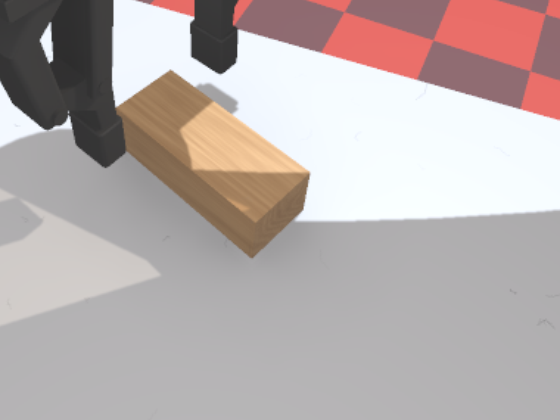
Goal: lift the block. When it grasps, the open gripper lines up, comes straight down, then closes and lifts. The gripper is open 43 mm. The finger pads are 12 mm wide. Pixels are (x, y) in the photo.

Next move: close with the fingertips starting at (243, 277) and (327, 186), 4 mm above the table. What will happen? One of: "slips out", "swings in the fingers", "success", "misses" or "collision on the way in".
success
